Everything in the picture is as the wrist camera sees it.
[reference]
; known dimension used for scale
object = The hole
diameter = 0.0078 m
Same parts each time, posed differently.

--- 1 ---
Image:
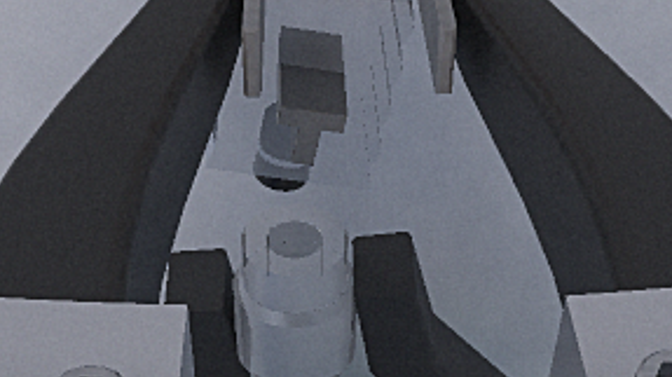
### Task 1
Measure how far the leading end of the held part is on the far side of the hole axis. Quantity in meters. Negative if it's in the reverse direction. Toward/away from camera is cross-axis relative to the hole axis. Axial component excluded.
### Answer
0.0001
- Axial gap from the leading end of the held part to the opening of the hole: 0.0118 m

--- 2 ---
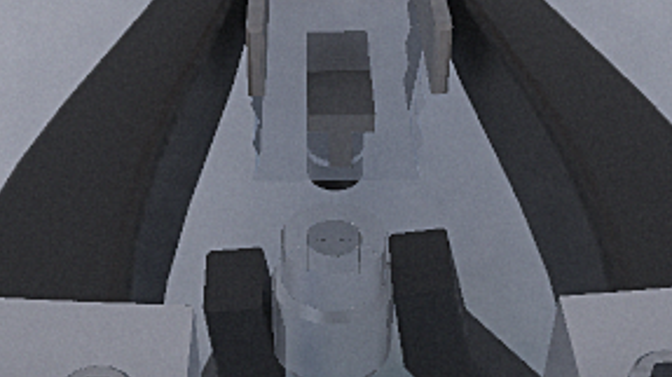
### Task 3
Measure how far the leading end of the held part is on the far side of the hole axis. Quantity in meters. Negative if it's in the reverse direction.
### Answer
0.0000
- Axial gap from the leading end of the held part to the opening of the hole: 0.0117 m

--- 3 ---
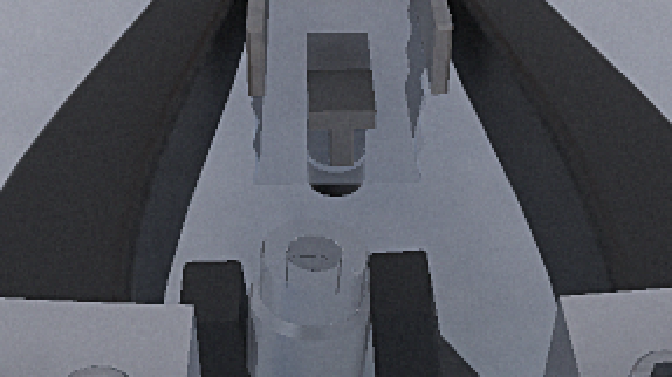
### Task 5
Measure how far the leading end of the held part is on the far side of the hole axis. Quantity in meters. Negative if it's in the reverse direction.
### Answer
0.0002
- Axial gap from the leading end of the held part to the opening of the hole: 0.0131 m

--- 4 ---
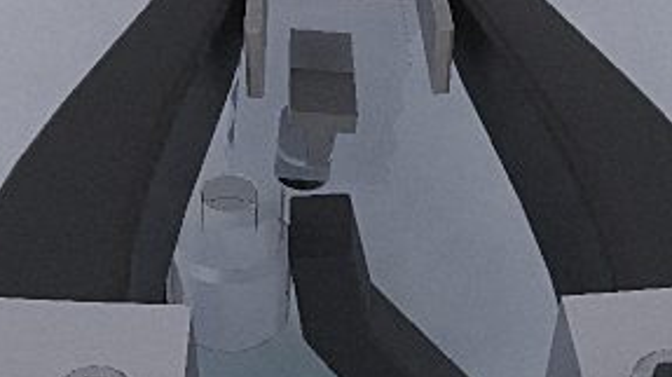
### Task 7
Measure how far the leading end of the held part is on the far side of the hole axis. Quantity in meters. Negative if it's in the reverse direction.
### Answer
0.0009
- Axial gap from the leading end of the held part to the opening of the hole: 0.0031 m

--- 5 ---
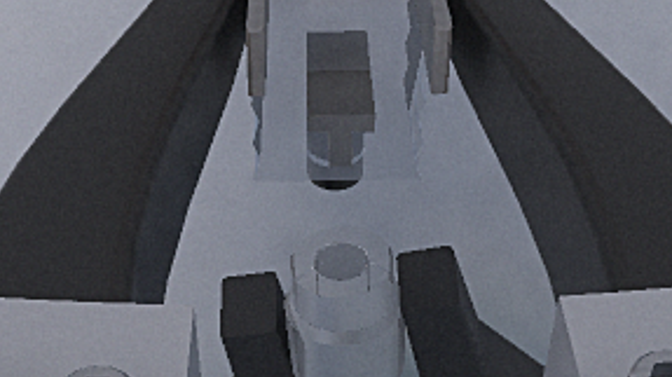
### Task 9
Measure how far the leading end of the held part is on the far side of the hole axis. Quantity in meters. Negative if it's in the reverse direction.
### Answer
-0.0013
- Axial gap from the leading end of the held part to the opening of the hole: 0.0181 m
